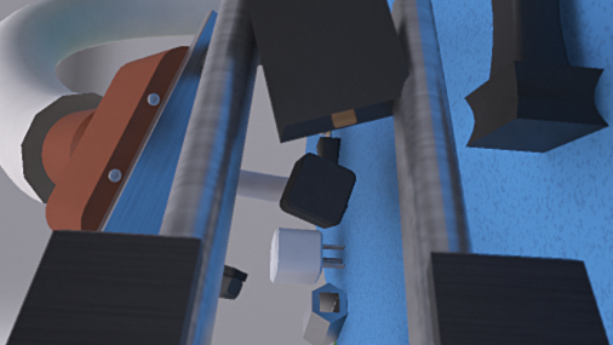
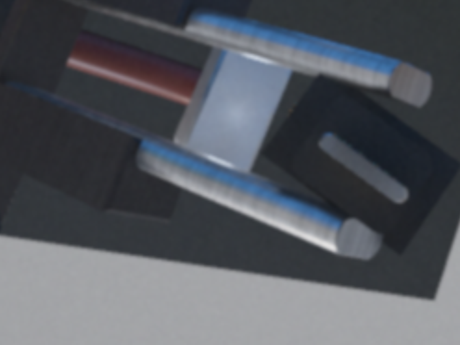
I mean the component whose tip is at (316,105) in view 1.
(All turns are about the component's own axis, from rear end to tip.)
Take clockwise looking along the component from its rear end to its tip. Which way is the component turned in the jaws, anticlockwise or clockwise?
Anticlockwise
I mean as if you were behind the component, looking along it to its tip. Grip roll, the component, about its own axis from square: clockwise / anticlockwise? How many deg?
Anticlockwise, 17°
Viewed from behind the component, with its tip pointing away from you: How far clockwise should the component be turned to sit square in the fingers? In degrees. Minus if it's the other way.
17
